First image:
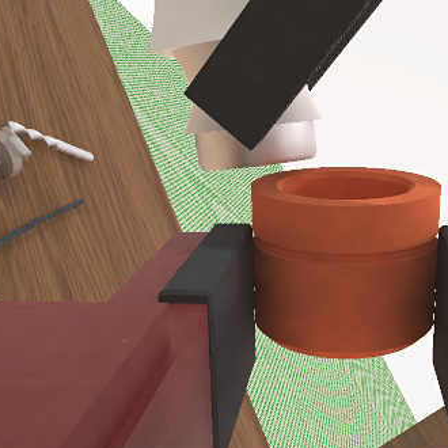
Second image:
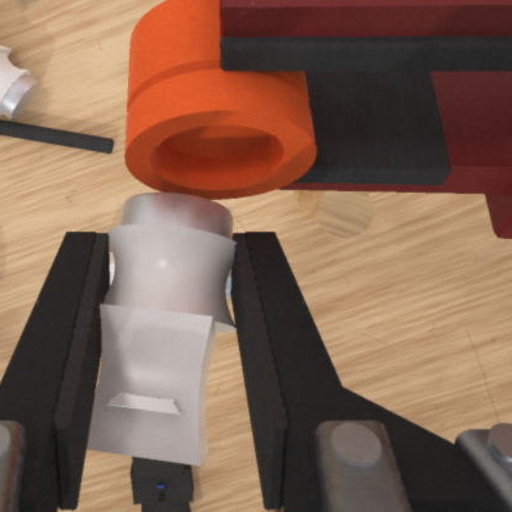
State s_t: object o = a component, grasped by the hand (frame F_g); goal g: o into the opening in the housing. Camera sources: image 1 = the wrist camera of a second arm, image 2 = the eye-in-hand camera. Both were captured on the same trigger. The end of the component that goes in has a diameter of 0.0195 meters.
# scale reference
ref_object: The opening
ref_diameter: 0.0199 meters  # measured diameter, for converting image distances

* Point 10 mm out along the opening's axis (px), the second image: (222, 221)
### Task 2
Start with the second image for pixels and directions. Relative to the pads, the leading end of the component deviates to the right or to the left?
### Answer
Right
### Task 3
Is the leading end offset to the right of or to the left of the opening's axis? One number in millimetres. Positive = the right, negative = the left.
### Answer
-7.1
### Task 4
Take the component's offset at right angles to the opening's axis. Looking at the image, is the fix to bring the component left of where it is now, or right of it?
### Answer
The fix is to bring it right.
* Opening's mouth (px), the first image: (345, 184)
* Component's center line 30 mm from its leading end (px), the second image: (156, 400)
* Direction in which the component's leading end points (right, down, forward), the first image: [0.11, 0.96, 0.24]
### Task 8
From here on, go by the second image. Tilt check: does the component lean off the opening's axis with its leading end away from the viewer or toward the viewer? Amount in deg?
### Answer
Toward, 6.8°
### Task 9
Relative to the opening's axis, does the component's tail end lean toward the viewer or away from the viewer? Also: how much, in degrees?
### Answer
Away, 6.8°
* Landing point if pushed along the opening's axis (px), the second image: (177, 200)
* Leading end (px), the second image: (177, 209)
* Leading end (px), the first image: (258, 163)
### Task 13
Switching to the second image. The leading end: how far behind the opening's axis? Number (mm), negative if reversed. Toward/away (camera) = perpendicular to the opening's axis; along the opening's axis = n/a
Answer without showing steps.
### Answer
14.6
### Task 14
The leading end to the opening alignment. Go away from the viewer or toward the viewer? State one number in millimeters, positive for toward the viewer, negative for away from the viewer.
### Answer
14.6
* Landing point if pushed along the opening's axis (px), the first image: (259, 174)
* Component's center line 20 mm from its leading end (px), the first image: (242, 35)
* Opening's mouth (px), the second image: (219, 160)
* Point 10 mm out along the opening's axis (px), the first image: (346, 118)
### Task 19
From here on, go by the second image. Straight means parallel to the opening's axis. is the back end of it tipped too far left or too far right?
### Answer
left
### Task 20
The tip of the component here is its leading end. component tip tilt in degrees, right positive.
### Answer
7.0
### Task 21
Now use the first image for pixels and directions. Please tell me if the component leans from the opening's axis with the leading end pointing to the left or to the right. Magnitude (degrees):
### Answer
Right, 6.1°
